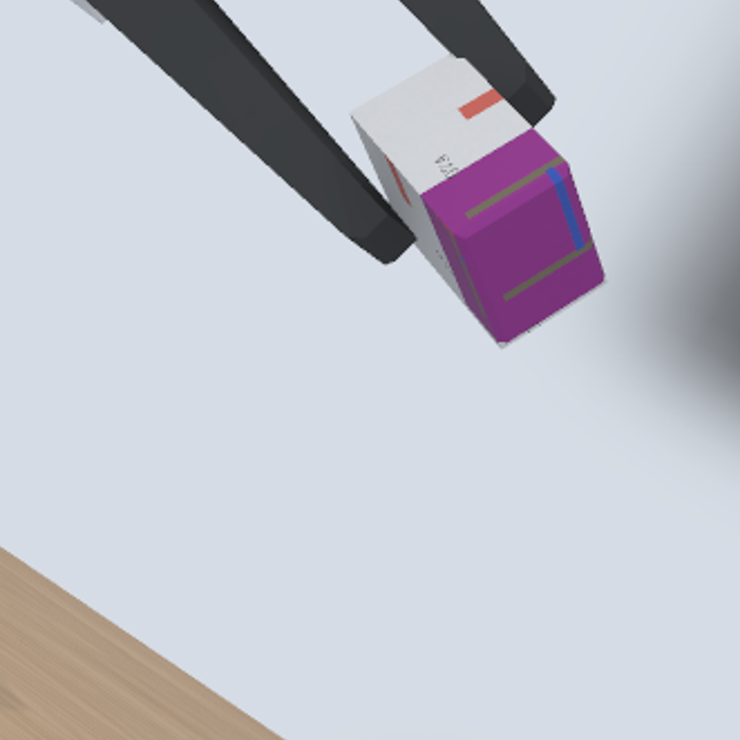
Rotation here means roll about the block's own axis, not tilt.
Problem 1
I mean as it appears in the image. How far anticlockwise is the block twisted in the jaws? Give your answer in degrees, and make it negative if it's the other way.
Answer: -18.2
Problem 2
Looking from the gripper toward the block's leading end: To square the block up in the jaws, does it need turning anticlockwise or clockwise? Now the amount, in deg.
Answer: 18.2° clockwise
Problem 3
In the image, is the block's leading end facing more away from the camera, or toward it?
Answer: toward
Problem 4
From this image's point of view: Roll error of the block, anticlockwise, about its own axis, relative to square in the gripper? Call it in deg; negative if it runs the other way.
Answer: -18.2
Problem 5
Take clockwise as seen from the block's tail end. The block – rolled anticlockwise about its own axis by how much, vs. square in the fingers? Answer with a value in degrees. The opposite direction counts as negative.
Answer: 18.2
